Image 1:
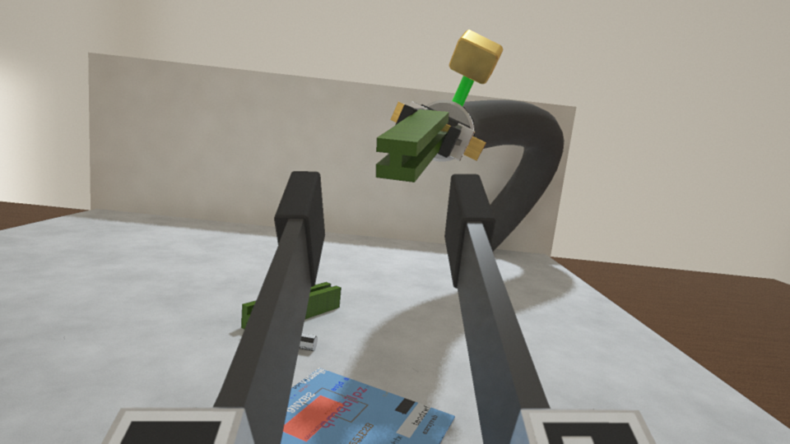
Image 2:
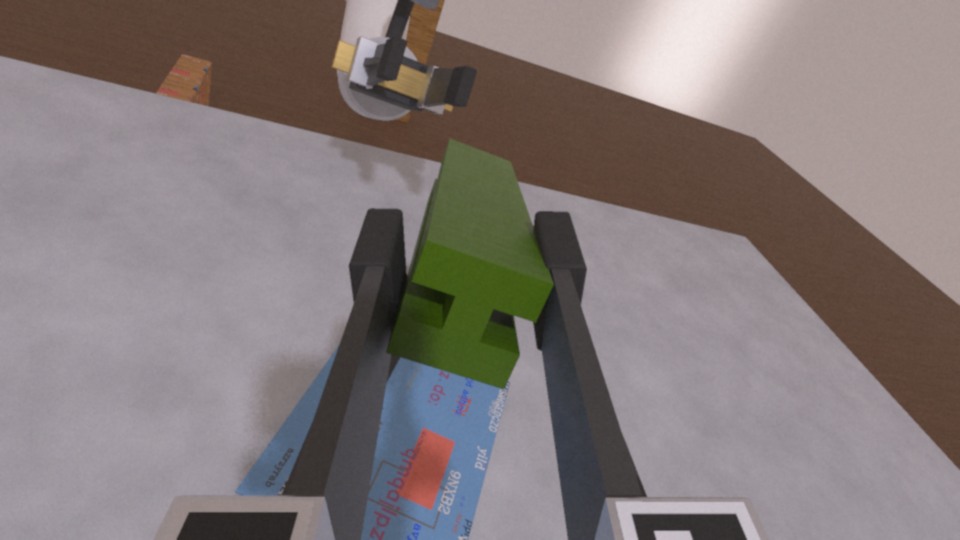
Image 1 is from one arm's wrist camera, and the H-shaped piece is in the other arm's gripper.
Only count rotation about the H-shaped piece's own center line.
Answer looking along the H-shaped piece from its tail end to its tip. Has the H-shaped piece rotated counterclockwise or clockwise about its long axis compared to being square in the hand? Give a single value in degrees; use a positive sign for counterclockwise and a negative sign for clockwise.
-19.6

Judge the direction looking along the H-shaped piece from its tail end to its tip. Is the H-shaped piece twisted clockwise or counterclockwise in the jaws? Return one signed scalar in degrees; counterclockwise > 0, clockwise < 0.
-19.6
